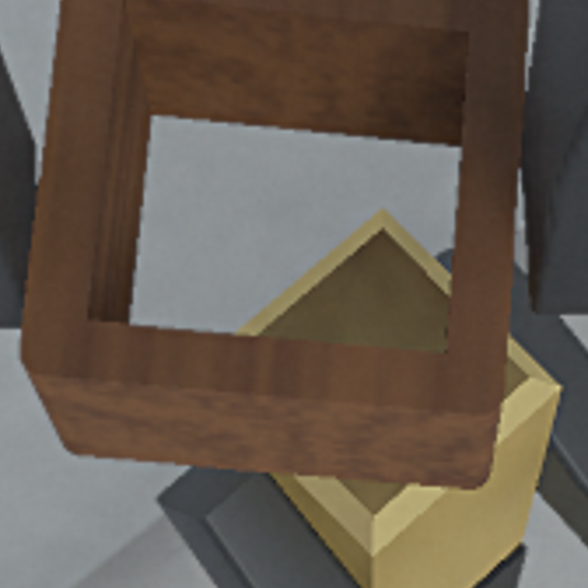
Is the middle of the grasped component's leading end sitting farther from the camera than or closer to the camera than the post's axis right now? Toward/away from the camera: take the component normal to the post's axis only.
Farther
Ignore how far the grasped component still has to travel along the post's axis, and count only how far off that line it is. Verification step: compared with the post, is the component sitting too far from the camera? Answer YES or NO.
YES
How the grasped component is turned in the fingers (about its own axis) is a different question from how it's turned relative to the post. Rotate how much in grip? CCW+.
+7°
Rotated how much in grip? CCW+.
-7°
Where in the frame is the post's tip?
(378, 370)
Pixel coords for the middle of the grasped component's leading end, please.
(294, 274)
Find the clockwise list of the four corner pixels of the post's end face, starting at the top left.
(223, 362), (382, 227), (530, 377), (373, 516)
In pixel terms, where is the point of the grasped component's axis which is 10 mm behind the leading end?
(288, 221)
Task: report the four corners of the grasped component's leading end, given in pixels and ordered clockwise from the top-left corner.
(103, 60), (516, 104), (489, 492), (58, 455)
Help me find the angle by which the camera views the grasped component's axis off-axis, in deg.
23
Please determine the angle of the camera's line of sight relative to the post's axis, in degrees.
21
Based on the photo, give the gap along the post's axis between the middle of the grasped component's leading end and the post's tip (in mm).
3.6
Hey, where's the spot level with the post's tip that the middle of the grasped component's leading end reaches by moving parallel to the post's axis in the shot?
(296, 292)
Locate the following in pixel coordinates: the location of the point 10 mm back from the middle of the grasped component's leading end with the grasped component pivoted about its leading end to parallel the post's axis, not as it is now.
(288, 221)
